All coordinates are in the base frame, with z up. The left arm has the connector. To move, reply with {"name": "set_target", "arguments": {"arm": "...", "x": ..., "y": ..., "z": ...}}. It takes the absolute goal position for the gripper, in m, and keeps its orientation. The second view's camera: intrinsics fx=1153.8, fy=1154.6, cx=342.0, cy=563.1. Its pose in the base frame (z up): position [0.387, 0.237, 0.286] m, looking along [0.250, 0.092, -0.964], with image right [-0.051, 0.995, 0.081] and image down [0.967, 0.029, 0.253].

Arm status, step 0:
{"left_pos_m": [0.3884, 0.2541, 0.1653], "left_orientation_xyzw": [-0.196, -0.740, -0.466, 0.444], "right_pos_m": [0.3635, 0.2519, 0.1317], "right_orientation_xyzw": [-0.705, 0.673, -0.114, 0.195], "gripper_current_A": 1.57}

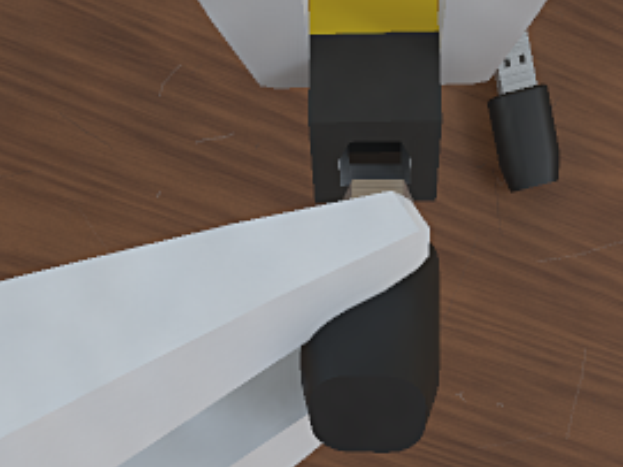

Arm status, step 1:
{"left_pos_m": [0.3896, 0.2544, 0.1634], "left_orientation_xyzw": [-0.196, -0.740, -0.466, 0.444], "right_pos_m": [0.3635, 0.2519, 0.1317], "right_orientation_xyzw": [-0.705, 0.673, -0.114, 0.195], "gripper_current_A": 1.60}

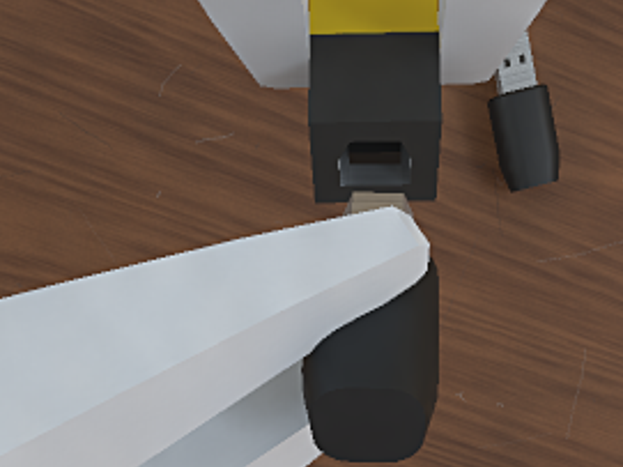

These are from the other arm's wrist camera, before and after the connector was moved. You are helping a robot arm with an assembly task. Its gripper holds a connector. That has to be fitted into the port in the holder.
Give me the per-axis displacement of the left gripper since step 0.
[0.0012, 0.0003, -0.0019]
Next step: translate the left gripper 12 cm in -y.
{"name": "set_target", "arguments": {"arm": "left", "x": 0.3896, "y": 0.1344, "z": 0.1634}}
